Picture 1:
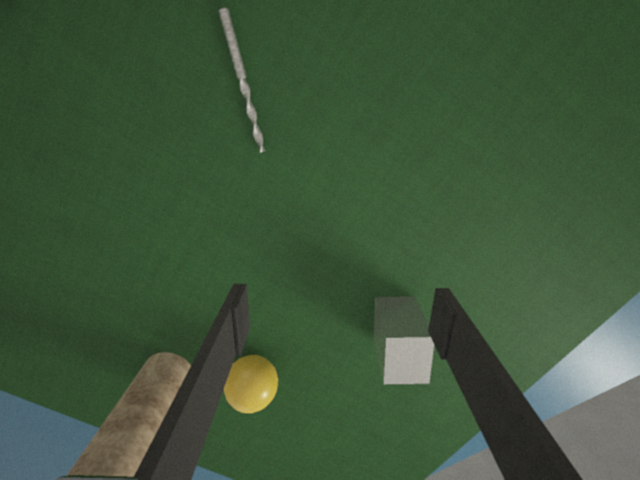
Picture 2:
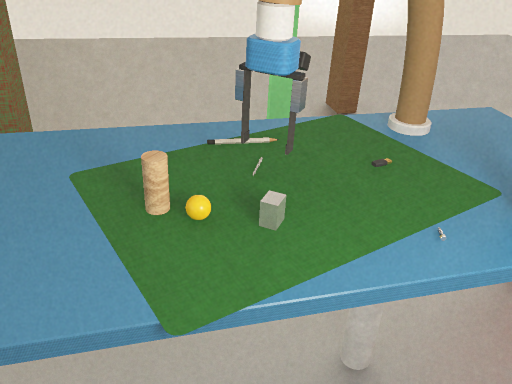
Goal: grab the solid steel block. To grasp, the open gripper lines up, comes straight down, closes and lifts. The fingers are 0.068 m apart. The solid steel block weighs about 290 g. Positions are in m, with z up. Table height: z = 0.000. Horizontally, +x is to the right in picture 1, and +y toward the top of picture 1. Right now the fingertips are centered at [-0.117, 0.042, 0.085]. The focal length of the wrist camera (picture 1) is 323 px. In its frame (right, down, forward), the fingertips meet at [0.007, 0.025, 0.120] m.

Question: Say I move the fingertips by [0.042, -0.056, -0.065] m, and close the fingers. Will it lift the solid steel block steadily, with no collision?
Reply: Yes.

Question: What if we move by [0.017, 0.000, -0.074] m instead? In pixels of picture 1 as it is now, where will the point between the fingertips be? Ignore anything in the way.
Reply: [362, 235]

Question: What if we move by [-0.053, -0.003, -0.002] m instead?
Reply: [201, 311]

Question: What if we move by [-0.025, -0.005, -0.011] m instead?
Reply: [276, 302]
